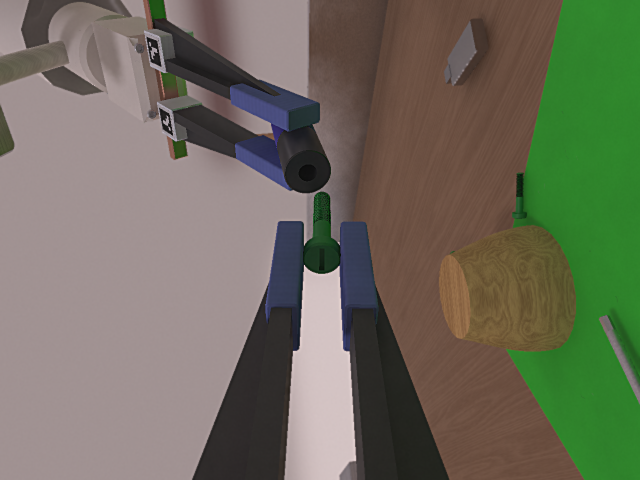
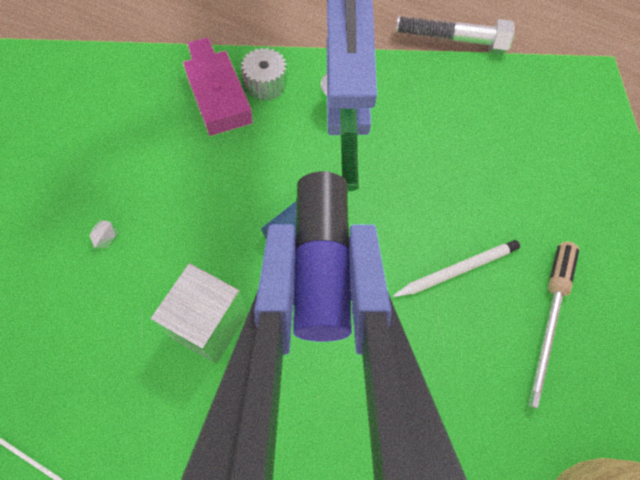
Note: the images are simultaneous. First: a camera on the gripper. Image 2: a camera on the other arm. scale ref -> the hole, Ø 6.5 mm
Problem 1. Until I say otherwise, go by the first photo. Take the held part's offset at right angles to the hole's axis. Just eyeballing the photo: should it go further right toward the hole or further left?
It should go further left.
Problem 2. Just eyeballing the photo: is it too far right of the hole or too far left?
It's too far right.
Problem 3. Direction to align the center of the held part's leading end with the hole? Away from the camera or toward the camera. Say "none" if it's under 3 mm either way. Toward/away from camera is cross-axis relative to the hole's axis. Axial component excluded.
Toward
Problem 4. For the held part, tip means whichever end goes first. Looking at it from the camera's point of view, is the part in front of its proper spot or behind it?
behind
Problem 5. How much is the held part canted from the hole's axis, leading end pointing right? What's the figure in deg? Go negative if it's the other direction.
10
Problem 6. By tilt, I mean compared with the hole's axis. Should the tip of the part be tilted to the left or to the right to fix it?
The tip should be tilted to the left.
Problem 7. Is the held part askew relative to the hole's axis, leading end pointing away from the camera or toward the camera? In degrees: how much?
4° away
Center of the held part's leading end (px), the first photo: (322, 198)
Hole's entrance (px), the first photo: (307, 172)
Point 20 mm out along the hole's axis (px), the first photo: (317, 201)
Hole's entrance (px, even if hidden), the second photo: (322, 184)
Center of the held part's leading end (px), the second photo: (350, 188)
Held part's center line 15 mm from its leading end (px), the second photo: (349, 147)
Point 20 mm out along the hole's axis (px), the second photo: (321, 135)
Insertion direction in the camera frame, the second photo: [0.00, 0.90, -0.44]
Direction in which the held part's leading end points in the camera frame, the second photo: [0.01, 0.96, -0.28]
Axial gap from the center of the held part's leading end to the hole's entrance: 0.002 m
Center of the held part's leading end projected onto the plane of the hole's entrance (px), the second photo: (350, 192)
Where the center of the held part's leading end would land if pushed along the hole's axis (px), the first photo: (321, 196)
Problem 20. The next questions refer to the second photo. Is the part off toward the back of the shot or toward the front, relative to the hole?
Toward the back
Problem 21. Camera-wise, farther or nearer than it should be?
Farther
